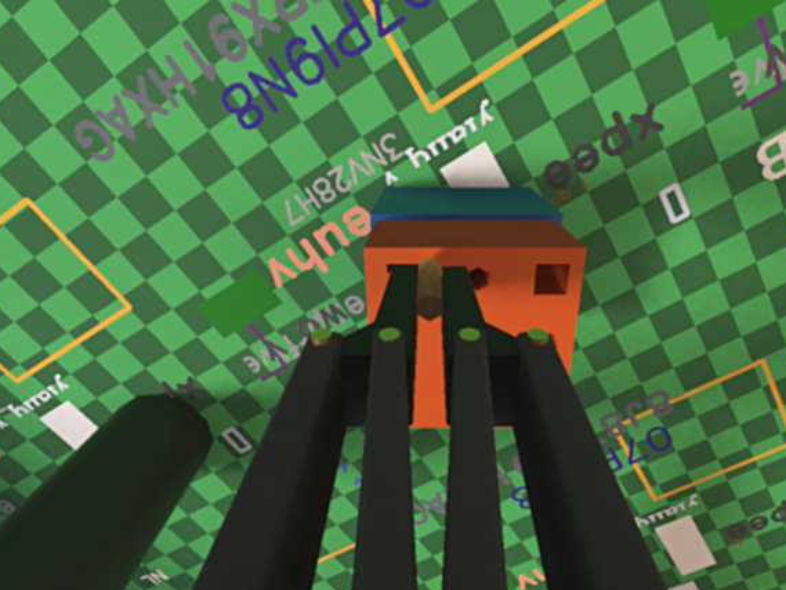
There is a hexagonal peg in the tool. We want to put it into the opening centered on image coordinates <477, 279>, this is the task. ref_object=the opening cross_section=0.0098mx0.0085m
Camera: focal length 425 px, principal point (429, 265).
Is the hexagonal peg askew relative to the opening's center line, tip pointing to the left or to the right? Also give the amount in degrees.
0°

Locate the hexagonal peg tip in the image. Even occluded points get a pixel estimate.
(429, 268)

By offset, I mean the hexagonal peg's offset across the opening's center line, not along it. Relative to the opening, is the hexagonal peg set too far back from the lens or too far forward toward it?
Too far forward toward the lens, 10 mm.

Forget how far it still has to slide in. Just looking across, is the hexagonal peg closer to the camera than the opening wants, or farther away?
closer

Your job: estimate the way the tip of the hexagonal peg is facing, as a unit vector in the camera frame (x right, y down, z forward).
[0.00, -0.35, 0.94]

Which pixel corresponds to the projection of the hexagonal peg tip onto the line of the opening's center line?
(479, 286)

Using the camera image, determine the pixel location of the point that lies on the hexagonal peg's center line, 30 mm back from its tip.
(429, 305)
